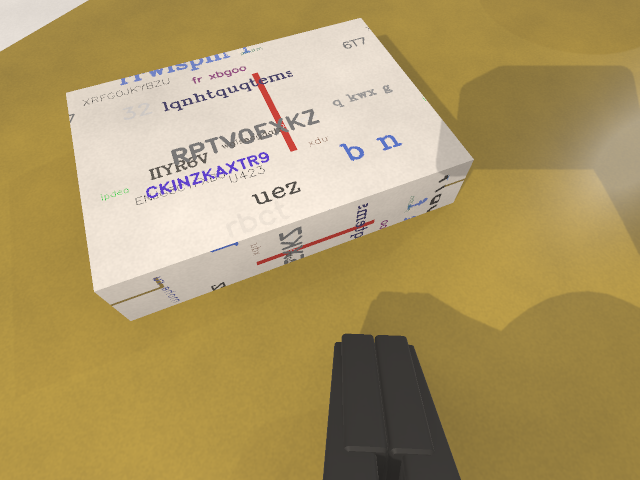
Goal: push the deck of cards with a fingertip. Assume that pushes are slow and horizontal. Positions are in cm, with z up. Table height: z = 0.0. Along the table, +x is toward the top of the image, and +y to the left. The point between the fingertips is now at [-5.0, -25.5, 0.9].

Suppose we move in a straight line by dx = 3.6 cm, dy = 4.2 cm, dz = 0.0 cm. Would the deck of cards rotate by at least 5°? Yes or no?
Yes
